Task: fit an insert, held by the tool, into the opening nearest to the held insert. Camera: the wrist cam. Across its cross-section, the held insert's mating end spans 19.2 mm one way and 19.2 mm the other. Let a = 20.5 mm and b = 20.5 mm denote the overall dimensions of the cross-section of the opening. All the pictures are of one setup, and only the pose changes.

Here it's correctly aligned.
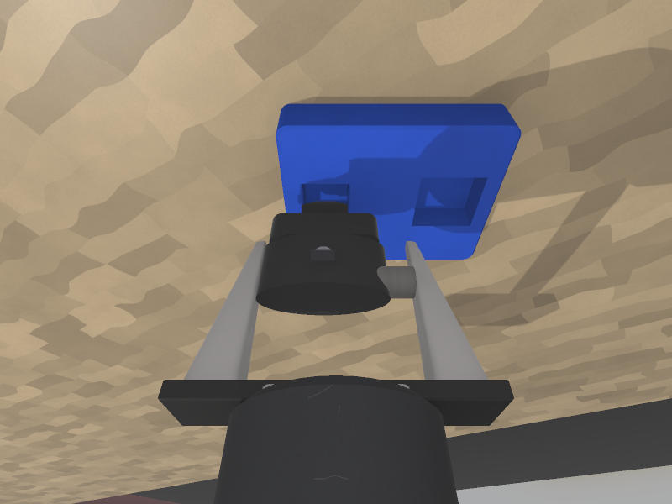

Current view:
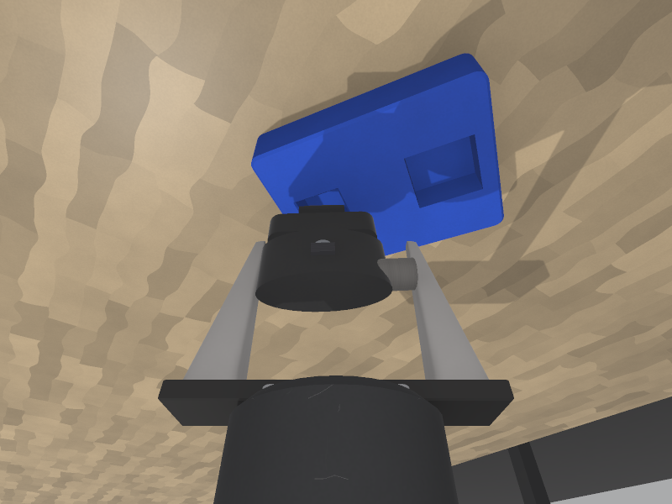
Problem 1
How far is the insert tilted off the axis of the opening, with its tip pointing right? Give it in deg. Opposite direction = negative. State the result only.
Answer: -2
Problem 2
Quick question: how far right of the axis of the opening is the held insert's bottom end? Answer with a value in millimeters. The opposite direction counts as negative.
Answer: -1.5
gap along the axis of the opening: 3.7 mm

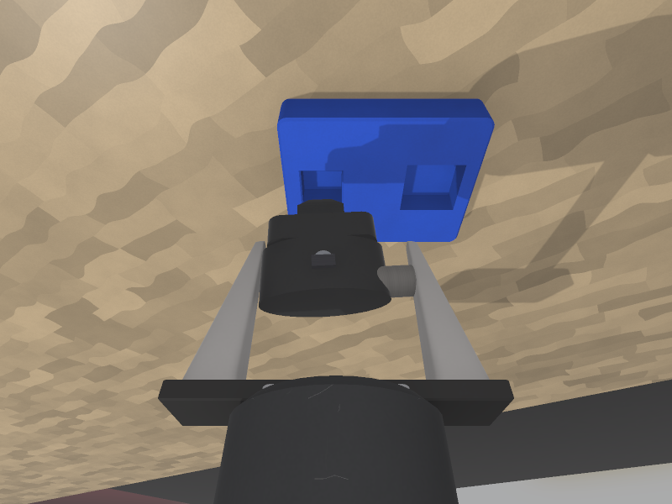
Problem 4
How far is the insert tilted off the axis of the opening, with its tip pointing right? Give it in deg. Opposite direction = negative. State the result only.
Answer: -4
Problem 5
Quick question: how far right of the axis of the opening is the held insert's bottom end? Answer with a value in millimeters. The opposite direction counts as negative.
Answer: -0.4
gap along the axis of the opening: 24.9 mm

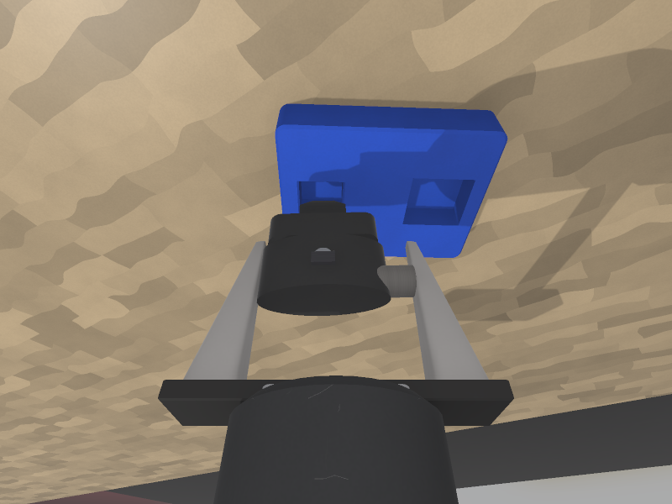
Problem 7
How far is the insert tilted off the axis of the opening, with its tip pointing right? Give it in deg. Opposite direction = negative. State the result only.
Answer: -2
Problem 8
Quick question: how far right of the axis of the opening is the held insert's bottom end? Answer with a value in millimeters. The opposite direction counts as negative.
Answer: 1.2
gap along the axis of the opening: 10.8 mm

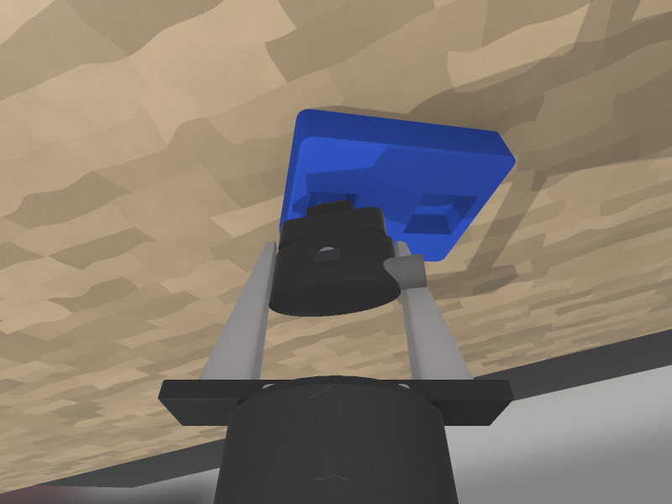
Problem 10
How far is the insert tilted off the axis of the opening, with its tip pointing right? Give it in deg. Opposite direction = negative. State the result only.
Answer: 7
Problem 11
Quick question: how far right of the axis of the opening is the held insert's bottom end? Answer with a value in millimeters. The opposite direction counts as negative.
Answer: 1.3
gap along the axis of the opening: 2.5 mm

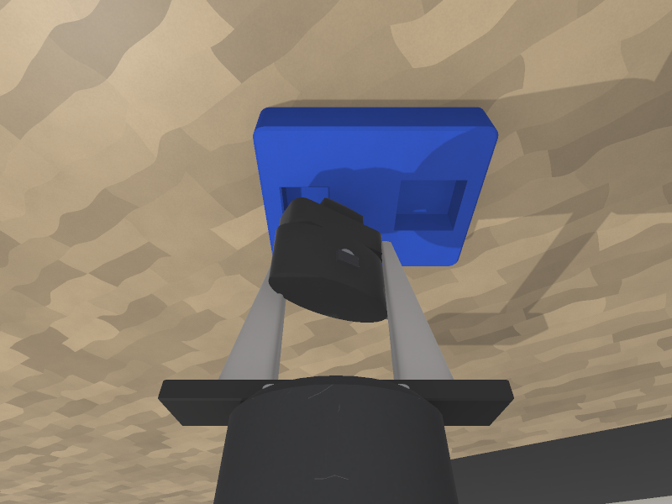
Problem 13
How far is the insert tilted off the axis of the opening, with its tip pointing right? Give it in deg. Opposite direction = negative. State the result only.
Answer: 0
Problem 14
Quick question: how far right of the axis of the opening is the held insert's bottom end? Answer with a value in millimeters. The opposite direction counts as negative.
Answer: 12.1
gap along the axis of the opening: 2.0 mm

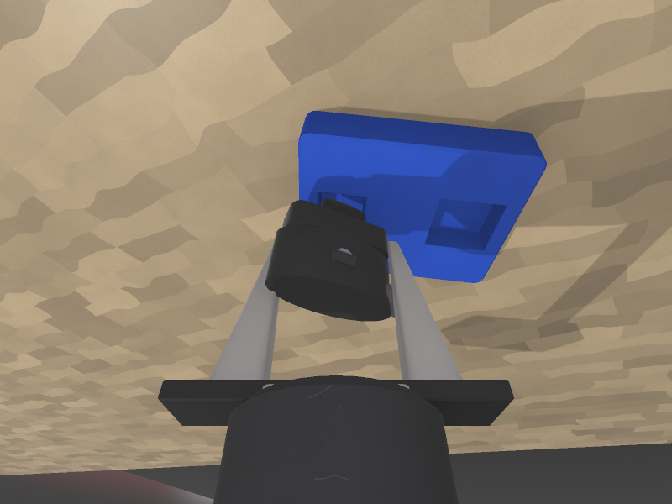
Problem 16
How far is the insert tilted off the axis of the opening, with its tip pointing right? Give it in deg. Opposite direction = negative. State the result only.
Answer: -3
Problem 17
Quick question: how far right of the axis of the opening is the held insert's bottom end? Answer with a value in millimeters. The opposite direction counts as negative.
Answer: -1.8
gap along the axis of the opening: 0.4 mm

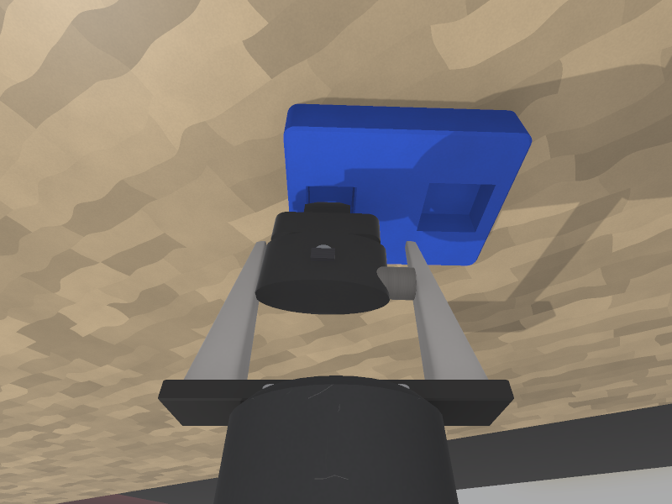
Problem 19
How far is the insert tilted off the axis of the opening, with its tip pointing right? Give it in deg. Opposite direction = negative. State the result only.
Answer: 2
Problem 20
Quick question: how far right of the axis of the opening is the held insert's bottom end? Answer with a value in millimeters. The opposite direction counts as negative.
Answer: -0.9
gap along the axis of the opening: 1.0 mm
